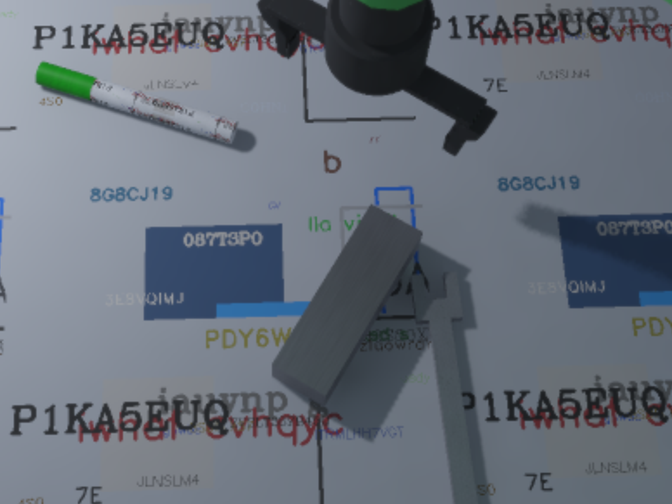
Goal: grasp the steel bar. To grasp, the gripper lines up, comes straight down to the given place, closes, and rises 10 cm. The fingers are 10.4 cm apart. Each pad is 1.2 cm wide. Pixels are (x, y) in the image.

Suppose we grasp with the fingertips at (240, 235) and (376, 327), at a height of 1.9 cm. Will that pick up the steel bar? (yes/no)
yes
